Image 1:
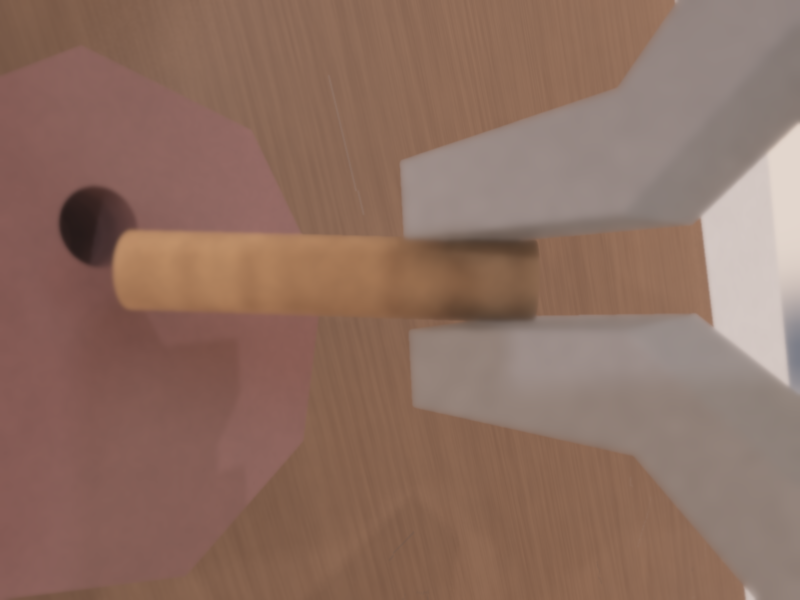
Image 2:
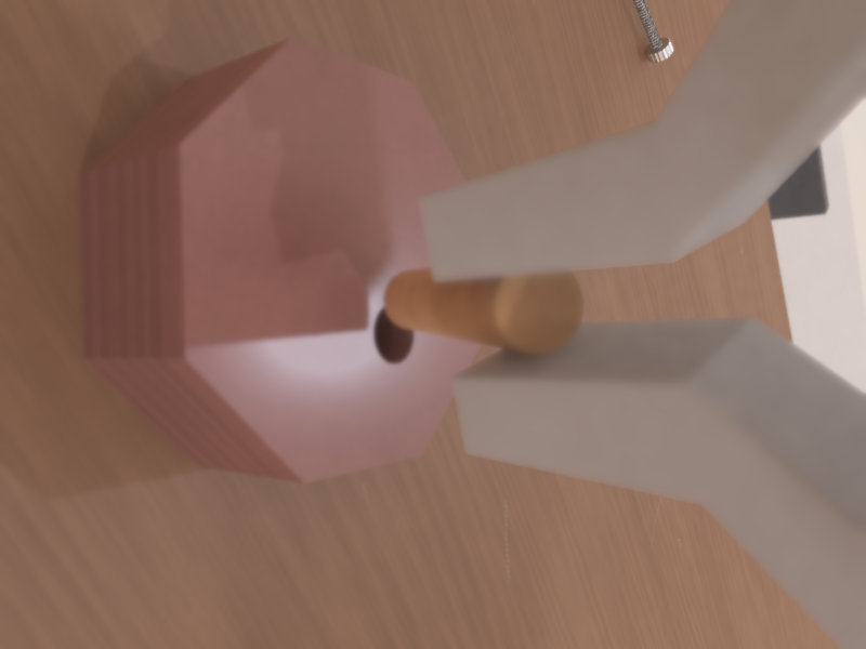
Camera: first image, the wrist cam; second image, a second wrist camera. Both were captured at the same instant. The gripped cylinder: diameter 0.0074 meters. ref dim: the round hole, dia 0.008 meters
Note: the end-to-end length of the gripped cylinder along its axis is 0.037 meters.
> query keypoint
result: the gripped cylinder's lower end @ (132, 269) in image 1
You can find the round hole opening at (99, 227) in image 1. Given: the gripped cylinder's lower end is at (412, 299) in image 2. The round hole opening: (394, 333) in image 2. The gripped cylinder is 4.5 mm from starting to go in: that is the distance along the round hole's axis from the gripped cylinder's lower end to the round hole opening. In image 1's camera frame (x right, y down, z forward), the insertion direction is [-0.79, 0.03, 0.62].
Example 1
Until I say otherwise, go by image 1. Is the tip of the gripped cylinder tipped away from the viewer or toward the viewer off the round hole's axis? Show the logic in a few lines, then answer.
If it were straight, the gripped cylinder would be seen about 31° from end-on
It's seen about 65° from end-on
Its rear end leans 65 - 31 = 34° away from the viewer, so its tip points toward the viewer
Answer: Toward
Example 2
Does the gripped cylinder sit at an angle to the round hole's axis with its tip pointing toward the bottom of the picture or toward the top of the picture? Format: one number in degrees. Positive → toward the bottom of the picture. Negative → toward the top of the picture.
-9
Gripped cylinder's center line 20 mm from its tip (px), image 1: (344, 276)
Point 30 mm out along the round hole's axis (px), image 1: (321, 187)
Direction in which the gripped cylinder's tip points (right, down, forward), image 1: [-1.00, -0.03, 0.06]
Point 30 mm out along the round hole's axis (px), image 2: (609, 328)
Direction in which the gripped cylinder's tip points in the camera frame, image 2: [-0.29, -0.05, 0.96]
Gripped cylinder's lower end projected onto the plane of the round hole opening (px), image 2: (385, 301)
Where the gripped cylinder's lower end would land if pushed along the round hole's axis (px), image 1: (107, 272)
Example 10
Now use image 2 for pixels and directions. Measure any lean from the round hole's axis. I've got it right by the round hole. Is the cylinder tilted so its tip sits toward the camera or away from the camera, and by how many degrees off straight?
Tip away from the camera, 35°
